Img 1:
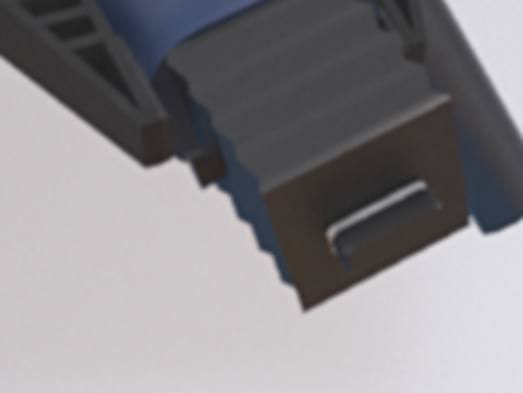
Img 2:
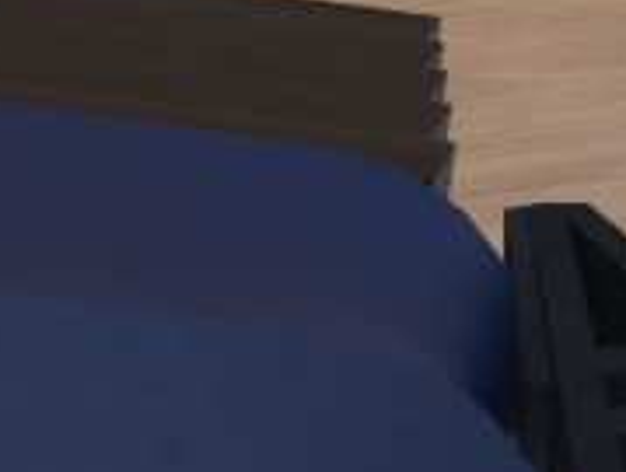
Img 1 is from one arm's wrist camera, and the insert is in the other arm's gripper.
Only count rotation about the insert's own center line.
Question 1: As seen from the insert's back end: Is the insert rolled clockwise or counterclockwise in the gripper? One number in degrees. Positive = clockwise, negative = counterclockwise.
11.0
